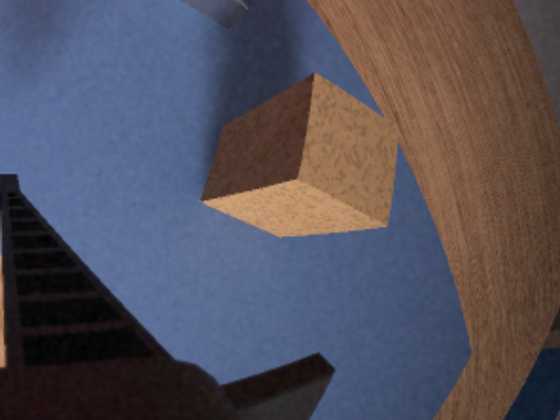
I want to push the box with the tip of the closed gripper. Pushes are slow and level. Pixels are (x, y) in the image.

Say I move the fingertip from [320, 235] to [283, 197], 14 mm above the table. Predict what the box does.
It slides along with almost no turn.
